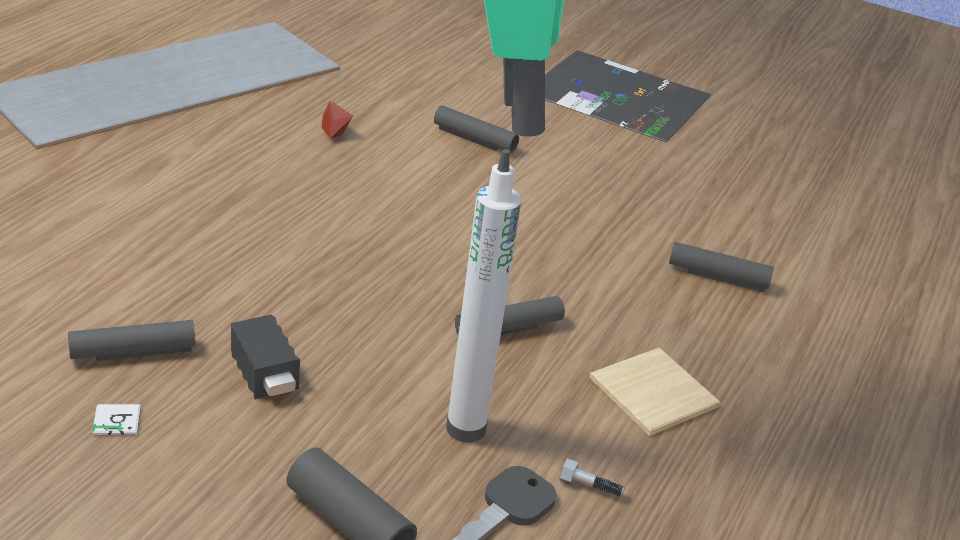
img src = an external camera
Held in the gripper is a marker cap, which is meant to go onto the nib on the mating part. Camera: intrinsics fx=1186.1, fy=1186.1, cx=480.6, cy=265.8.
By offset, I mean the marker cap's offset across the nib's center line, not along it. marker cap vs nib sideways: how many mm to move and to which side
6.3 mm, left
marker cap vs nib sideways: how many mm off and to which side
6.3 mm, right
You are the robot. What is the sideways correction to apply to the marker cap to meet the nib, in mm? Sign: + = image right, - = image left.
-6.3 mm
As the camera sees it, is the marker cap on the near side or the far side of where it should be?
the far side
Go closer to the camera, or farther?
Closer.
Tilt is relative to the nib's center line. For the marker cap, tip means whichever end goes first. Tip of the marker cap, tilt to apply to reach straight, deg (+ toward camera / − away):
-5°
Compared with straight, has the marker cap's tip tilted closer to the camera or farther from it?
Closer to the camera.
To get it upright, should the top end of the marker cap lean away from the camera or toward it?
toward
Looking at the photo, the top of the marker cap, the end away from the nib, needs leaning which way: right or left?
right
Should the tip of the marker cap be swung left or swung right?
It should be swung left.
